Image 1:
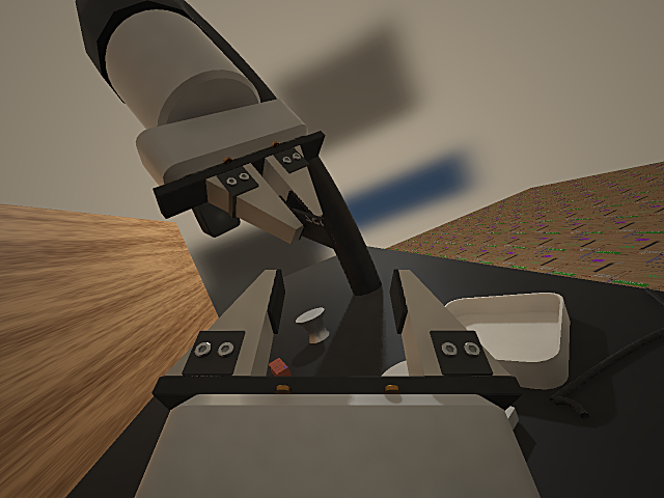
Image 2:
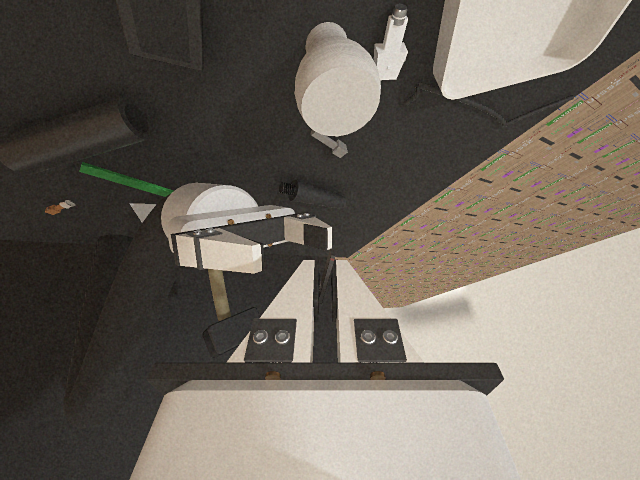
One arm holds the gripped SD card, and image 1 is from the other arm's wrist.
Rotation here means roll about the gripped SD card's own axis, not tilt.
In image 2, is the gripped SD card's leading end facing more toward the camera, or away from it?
Away

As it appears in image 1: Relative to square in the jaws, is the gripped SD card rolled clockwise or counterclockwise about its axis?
Counterclockwise

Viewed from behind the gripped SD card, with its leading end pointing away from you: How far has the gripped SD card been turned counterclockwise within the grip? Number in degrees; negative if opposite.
-16

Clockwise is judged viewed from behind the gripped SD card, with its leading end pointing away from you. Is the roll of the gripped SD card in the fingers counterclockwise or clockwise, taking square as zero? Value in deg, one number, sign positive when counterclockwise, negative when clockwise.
-16

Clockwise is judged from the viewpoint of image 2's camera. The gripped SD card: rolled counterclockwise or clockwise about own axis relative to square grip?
Clockwise
